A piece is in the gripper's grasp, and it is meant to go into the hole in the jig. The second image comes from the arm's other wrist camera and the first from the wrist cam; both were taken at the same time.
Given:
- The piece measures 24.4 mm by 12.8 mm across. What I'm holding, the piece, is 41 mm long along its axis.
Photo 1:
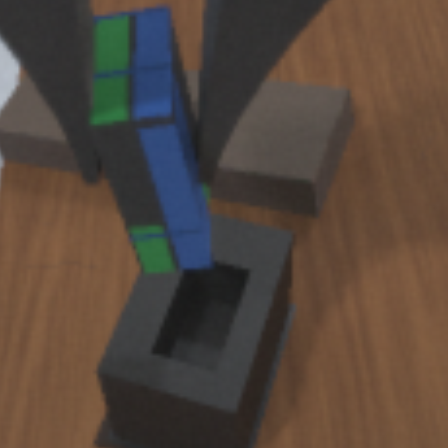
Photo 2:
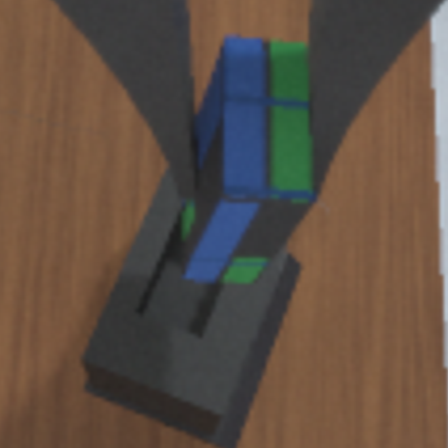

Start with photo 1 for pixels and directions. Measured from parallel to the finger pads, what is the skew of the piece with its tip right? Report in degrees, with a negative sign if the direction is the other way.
11
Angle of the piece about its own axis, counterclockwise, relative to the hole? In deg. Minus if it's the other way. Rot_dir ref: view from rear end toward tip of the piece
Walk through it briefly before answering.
Across its tip, its midline runs from (142, 220) to (209, 212)
Matched to the hole, that would run from (144, 210) to (207, 222)
So it's rolled about 21° counterclockwise
So: 21
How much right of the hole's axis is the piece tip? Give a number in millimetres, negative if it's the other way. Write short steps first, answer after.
Tip at (175, 216), hole at (202, 310)
Gap along the axis ≈ 34.2 mm
Pushed straight in, it lands at (186, 311)
Its miss has a component of 15.7 px left
Scale that way ≈ 4.59 px/mm
Offset = 15.7 / 4.59 = 3.4 mm
So: -3.4
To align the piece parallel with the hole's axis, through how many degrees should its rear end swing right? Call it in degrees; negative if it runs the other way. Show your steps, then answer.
Tip at (175, 216)
30 mm back along its center line: (144, 109)
If it were straight, that would be at (162, 106)
The difference has a component of 18.9 px left
At about 6.06 px/mm, that's 18.9 / 6.06 = 3.1 mm
Its rear end leans asin(3.1 / 30) = 6° that way, so its tip points right
So: 6
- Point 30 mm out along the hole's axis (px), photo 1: (194, 228)
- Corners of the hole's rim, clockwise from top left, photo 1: (190, 254), (251, 270), (216, 372), (150, 352)
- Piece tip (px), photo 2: (219, 214)
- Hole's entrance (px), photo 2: (192, 267)
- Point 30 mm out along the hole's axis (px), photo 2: (199, 221)
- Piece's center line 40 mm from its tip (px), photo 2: (267, 119)
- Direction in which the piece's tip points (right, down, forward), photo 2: [-0.20, 0.39, 0.90]
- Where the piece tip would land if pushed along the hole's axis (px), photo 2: (209, 268)
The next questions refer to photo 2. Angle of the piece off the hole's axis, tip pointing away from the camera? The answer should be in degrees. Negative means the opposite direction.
-1
